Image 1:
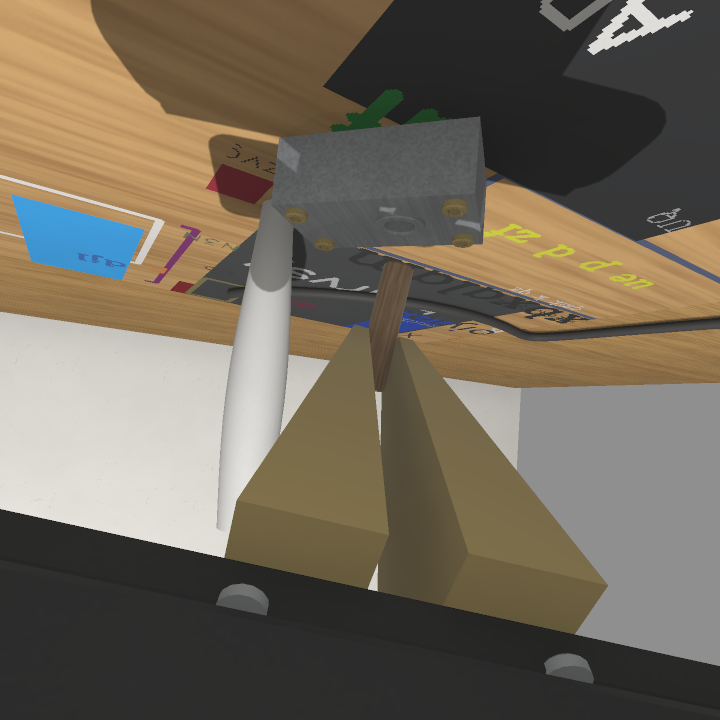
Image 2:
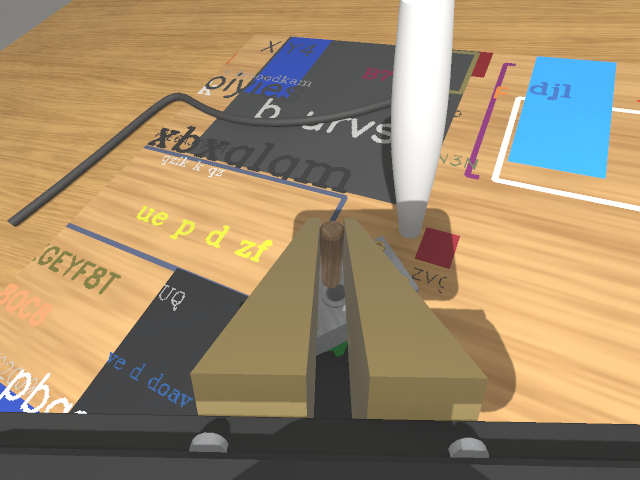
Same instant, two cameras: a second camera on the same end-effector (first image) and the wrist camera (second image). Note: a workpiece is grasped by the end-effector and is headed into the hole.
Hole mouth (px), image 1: (399, 227)
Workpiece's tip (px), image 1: (399, 266)
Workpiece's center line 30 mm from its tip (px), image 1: (374, 366)
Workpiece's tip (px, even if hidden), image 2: (330, 279)
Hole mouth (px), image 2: (336, 291)
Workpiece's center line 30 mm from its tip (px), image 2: (331, 240)
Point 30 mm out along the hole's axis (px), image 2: (326, 257)
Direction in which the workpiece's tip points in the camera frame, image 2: [0.01, 0.58, 0.82]
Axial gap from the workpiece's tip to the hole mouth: 11.3 mm
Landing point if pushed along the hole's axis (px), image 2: (334, 291)
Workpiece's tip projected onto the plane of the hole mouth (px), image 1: (402, 228)

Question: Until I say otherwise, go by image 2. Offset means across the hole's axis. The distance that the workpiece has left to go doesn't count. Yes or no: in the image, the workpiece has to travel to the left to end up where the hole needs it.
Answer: No

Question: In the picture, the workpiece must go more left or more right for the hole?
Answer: More right

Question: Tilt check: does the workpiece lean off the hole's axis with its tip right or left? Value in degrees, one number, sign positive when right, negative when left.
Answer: -8

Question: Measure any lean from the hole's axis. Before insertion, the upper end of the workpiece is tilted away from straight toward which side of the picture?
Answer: Right

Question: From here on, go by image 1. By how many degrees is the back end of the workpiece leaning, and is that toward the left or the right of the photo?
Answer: 8°, toward the left.

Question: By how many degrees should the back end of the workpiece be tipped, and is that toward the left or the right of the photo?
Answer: 8°, toward the right.
